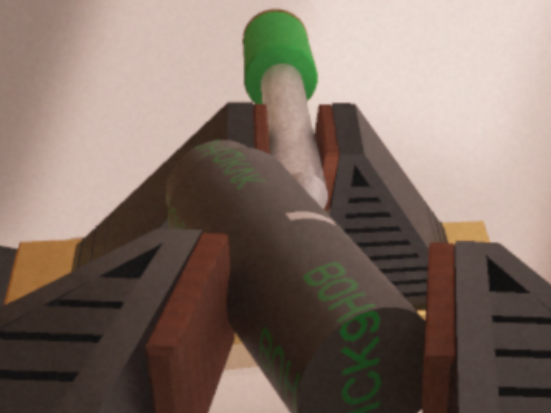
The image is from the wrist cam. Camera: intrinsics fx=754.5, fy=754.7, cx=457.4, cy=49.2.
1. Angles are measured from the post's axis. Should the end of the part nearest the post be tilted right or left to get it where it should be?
right
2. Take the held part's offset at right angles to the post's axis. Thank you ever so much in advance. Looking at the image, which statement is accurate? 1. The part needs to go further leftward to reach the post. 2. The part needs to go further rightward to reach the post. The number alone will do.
2
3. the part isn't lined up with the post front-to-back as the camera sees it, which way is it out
forward, toward the camera
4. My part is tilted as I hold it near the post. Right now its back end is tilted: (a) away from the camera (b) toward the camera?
b
